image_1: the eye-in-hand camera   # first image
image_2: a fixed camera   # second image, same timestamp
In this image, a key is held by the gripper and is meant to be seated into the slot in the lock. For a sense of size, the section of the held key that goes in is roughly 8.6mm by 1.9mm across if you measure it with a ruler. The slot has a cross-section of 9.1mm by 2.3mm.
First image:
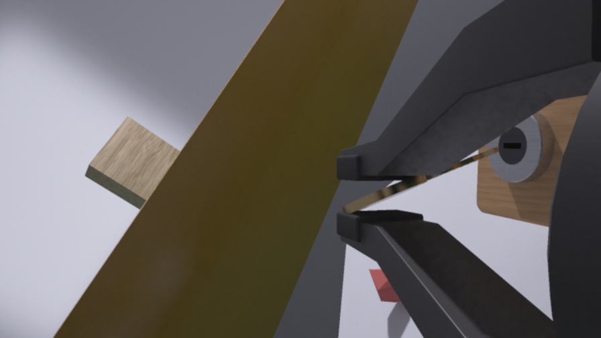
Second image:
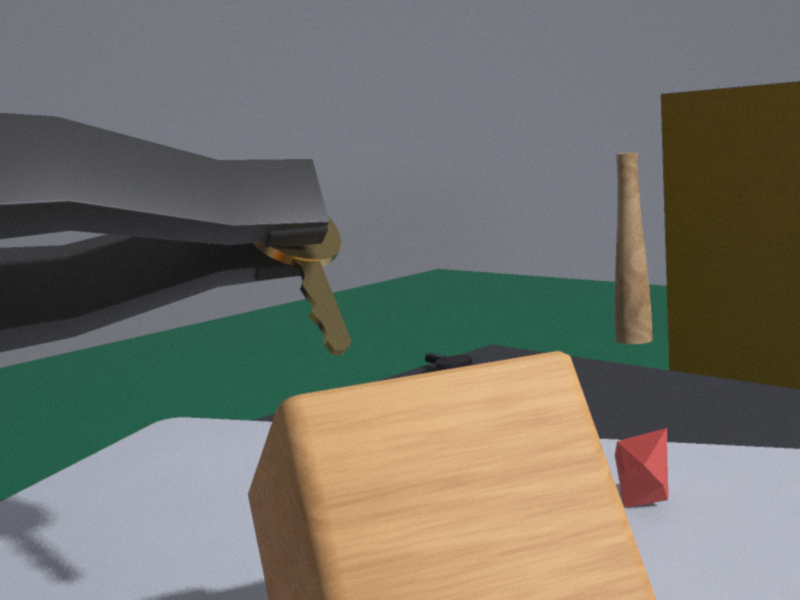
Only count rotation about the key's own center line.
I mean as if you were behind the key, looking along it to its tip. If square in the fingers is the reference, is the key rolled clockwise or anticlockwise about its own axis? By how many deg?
15.0 deg anticlockwise
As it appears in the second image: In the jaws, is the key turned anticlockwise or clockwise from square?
clockwise
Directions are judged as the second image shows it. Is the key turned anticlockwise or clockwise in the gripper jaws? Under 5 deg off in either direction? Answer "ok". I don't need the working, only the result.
clockwise
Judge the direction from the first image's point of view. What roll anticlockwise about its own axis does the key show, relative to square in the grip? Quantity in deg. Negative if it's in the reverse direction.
15.0
